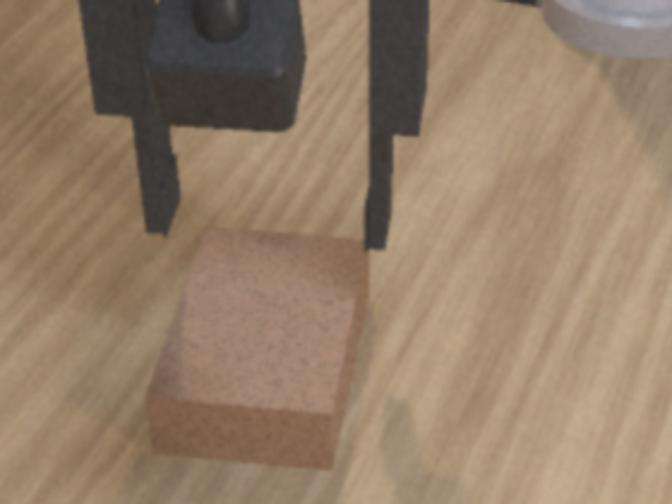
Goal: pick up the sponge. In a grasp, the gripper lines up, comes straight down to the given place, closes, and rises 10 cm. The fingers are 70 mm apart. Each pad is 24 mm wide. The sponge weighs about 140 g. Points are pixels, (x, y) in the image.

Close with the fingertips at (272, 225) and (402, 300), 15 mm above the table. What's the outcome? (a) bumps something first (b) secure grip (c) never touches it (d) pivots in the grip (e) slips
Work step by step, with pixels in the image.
Way in: clear.
The fingers overlap it by 12 mm from their tips.
They meet a corner or a slope.
That's too steep for friction to hold.
Answer: e
